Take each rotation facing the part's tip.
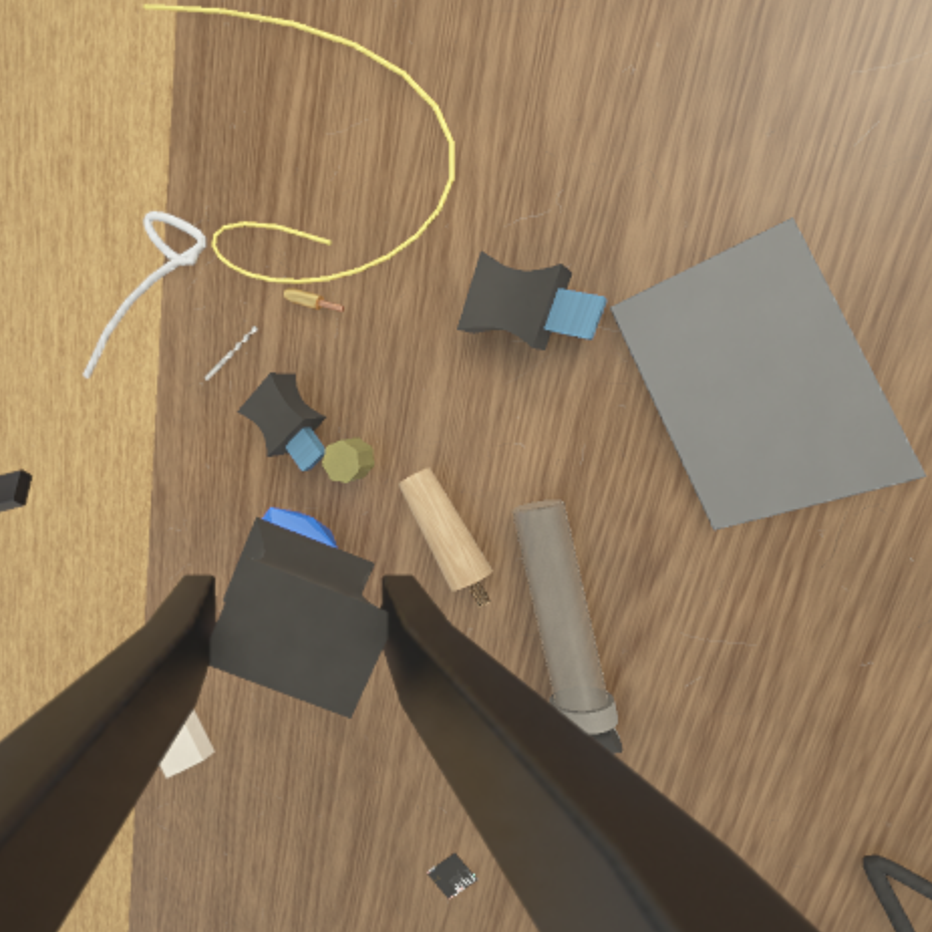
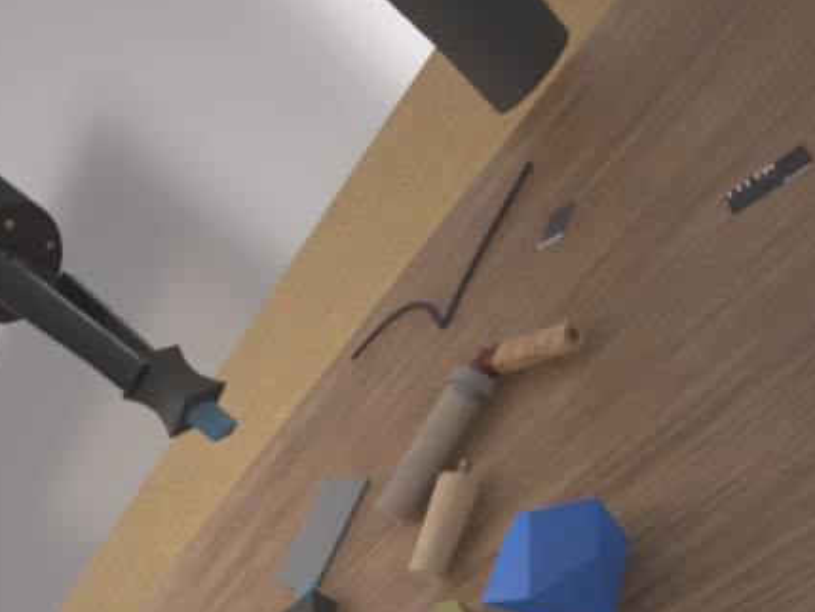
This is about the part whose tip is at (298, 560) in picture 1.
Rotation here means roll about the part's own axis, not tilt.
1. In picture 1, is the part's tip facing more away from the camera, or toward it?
away
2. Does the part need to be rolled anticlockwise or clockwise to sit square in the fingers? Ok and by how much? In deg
clockwise, 22°
